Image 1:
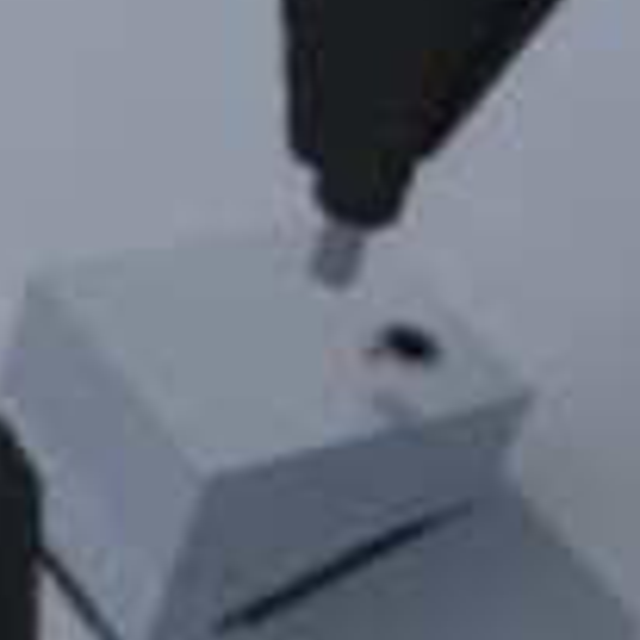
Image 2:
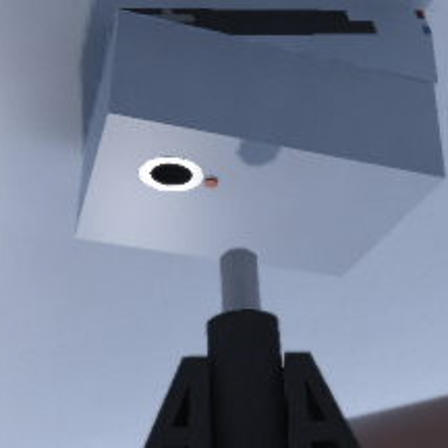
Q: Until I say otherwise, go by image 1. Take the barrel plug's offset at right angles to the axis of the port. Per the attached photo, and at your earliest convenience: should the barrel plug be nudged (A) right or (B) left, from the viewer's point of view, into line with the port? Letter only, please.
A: A
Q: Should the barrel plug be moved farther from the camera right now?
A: Yes
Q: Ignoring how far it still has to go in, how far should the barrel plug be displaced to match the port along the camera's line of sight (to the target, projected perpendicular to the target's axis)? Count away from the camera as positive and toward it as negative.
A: +5.6 mm
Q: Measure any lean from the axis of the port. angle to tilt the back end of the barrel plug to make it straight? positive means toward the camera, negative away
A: -3.7°
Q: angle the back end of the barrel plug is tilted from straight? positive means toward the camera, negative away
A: +3.7°
